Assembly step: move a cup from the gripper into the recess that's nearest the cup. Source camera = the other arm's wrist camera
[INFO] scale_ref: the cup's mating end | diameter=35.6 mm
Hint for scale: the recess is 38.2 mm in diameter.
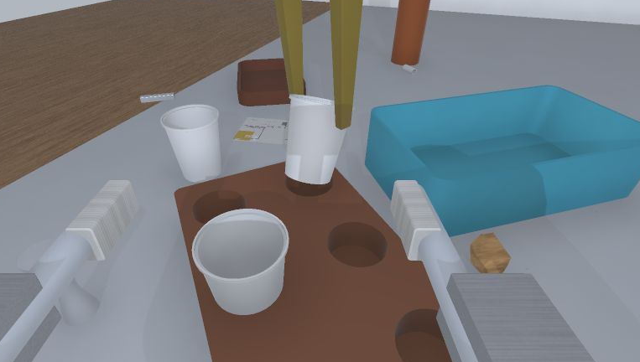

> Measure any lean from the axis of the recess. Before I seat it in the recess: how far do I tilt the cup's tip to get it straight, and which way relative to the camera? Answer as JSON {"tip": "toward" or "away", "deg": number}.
{"tip": "away", "deg": 19}
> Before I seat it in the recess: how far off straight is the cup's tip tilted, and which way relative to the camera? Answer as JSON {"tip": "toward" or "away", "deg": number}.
{"tip": "toward", "deg": 19}
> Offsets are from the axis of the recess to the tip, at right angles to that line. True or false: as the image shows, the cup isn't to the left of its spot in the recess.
False
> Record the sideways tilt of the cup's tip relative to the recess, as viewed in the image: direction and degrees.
Left, 11°
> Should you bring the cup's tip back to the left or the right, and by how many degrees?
The right, 11°
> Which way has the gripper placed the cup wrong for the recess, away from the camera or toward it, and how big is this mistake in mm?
Toward the camera, 2 mm.
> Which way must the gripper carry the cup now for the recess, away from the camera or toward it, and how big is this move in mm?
Away from the camera, 2 mm.
